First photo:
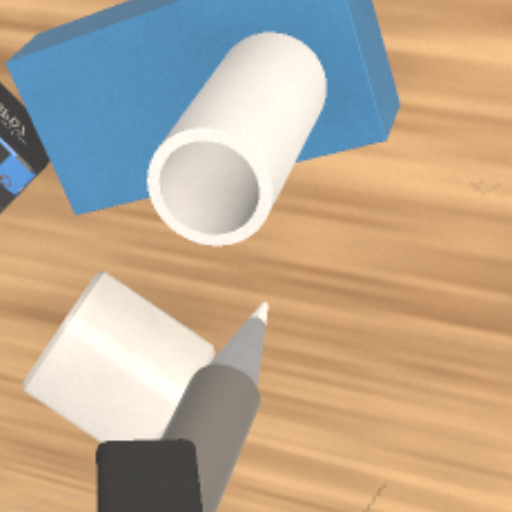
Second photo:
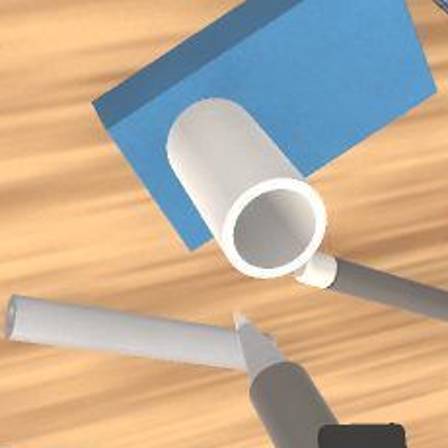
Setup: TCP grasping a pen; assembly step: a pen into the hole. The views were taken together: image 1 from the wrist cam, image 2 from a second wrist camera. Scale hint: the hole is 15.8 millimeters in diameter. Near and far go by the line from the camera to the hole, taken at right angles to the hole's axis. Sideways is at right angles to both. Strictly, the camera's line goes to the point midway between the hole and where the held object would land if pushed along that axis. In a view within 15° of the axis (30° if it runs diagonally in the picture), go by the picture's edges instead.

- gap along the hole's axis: 24 mm

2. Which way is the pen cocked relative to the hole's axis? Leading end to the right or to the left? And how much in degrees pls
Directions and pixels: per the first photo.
0°
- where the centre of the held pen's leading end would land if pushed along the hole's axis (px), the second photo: (193, 238)
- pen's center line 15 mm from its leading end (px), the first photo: (234, 371)
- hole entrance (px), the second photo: (275, 229)
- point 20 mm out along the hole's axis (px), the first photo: (167, 256)
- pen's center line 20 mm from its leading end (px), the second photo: (280, 390)
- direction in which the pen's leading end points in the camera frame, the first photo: [0.38, -0.61, 0.69]
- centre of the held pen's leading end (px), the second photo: (235, 312)
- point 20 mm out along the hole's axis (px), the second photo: (316, 286)
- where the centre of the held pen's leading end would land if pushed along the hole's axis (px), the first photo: (305, 216)

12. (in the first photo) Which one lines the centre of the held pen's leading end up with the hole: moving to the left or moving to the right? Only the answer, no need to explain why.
left
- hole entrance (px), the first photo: (208, 189)
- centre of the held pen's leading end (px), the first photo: (265, 304)
